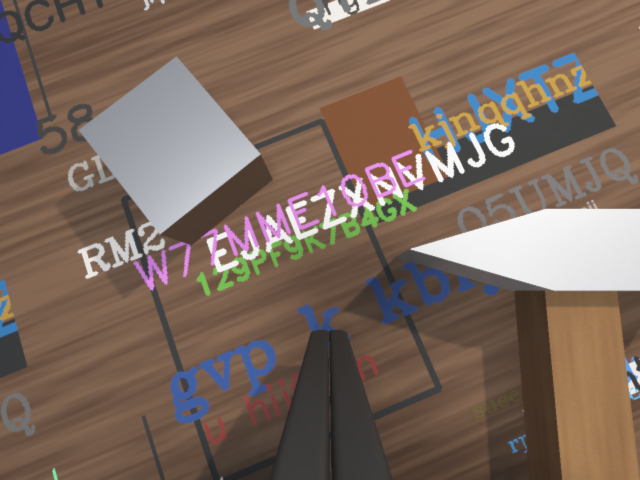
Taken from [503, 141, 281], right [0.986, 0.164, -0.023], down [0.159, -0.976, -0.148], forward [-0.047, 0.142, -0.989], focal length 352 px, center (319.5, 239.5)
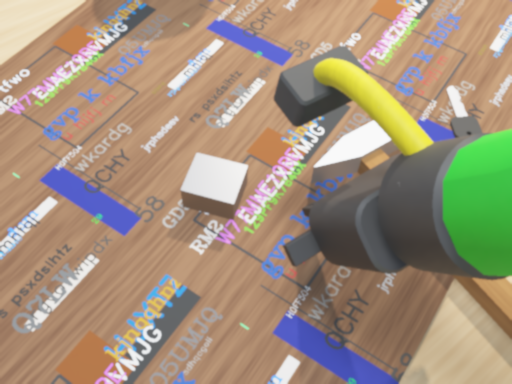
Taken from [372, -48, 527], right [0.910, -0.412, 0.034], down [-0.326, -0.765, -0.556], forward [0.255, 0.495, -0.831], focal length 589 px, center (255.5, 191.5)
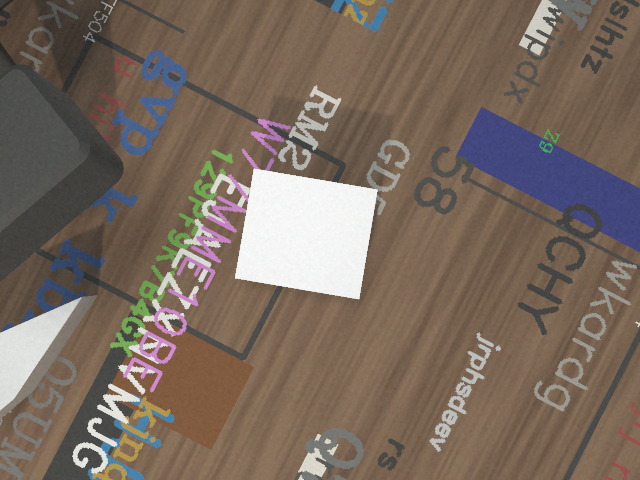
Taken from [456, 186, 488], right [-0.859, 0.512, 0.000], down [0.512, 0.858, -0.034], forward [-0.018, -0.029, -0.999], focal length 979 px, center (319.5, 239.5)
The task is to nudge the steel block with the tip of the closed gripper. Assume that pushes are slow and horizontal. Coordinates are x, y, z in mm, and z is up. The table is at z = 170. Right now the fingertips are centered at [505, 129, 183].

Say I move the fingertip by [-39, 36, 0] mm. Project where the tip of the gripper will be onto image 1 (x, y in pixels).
[214, 187]

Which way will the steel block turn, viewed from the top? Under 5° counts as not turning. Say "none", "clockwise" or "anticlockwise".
none

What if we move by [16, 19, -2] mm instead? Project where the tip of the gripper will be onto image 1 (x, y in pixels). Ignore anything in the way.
[394, 278]

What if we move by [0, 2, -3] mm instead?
[328, 326]

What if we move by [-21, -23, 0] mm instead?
[237, 411]
